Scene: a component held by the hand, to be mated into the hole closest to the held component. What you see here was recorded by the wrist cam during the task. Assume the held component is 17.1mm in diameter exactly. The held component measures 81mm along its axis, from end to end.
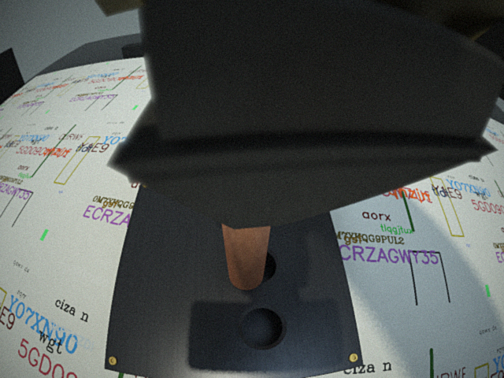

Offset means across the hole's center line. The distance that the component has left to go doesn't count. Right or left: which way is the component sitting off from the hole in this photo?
left

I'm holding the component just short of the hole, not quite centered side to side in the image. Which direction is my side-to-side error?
Leftward.

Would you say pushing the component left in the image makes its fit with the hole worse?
Yes

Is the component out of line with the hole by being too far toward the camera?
Yes

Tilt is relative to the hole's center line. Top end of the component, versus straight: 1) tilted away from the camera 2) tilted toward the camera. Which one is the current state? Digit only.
1

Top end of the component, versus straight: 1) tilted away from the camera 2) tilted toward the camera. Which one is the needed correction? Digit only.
2

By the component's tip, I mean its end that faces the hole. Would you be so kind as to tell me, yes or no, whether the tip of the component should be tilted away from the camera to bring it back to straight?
Yes
